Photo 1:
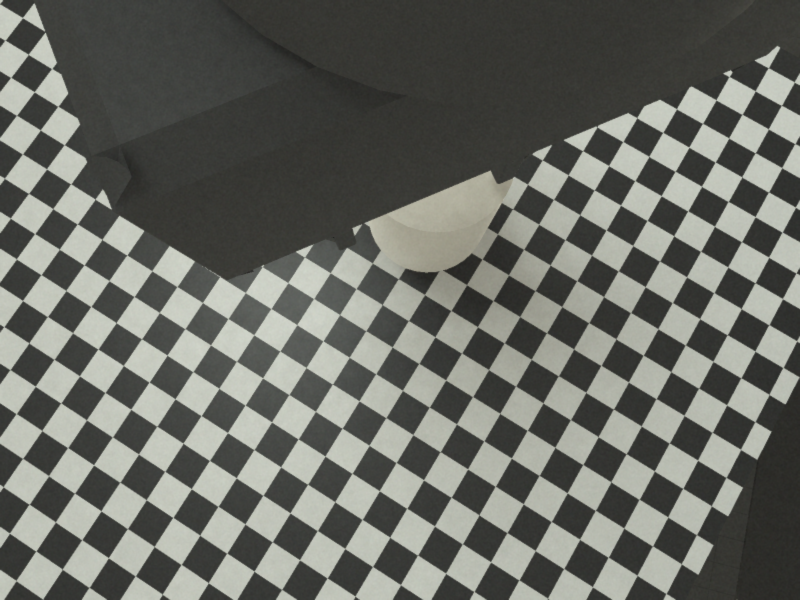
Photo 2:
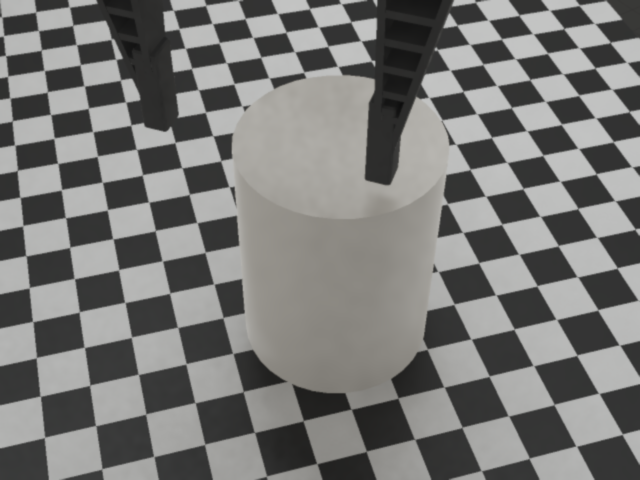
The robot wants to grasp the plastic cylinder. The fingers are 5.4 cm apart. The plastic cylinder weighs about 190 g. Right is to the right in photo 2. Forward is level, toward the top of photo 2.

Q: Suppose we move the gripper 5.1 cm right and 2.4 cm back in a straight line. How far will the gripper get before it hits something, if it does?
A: All the way
